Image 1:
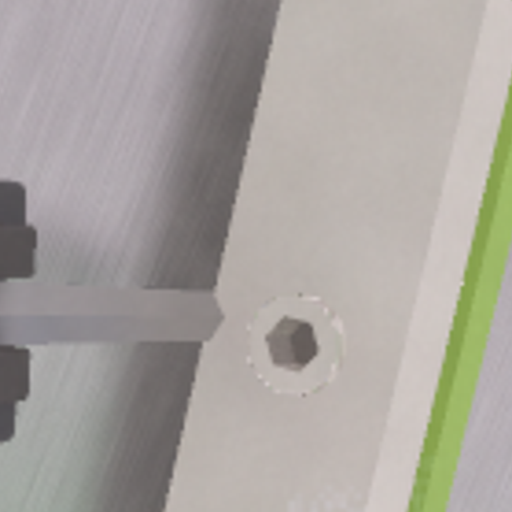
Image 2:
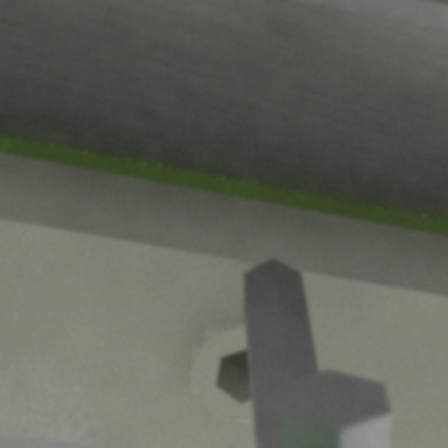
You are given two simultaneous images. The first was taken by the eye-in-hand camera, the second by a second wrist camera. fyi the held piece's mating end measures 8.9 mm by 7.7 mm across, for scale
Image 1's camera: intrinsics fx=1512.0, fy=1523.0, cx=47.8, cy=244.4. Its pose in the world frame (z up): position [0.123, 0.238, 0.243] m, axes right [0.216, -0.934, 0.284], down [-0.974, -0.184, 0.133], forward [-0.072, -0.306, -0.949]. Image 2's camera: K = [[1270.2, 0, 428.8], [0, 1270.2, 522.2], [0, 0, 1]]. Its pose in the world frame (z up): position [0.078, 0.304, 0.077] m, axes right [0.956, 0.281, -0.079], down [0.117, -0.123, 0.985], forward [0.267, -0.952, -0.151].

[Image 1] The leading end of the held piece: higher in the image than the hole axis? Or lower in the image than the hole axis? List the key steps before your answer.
Tip at (200, 315), hole at (291, 344)
Gap along the axis ≈ 2.5 mm
Pushed straight in, it lands at (206, 315)
Its miss has a component of 29.3 px up in the image
Scale that way ≈ 6.36 px/mm
Offset = 29.3 / 6.36 = 4.6 mm
=> Higher
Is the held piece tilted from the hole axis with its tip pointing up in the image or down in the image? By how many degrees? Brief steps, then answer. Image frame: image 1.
Tip at (200, 315)
50 mm back along its center line: (43, 312)
If it were straight, that would be at (43, 312)
The difference has a component of 0.0 px up in the image
At about 7.7 px/mm, that's 0.0 / 7.7 = 0.0 mm
Its tail end leans asin(0.0 / 50) = 0° that way
=> 0°
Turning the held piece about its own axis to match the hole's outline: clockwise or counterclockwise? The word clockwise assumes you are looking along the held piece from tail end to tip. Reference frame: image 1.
Clockwise
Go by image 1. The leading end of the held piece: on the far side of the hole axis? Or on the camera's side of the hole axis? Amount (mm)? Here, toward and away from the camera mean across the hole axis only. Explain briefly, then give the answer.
Image 1: tip at (200, 315), hole at (291, 344)
Image 2: tip at (272, 287), hole at (246, 375)
Let g be the gap along the axis, d the offset away from image 1's camera, and s the offset downward in image 1
s ≈ -4.6 mm
In image 1 it looks 14.3 mm out along the axis: 0.35 g + 0.94 d + 0.03 s = 14.3
In image 2 it looks -11.5 mm out along the axis: 0.48 g - 0.88 d + 0.01 s = -11.5
Solving: g = 2.6 mm, d = 14.4 mm
=> Far side, 14.4 mm
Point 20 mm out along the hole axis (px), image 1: (242, 345)
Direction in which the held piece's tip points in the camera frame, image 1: [0.50, 0.05, 0.87]
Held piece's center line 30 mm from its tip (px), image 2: (286, 398)
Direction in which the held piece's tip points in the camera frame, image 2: [-0.15, -0.57, 0.80]
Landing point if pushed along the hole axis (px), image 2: (271, 279)
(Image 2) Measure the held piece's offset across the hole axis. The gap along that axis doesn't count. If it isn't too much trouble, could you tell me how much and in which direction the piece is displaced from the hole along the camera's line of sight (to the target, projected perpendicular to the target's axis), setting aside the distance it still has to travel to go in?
14.4 mm toward the camera
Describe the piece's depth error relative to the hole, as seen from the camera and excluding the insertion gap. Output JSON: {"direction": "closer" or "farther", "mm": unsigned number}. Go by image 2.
{"direction": "closer", "mm": 14.4}
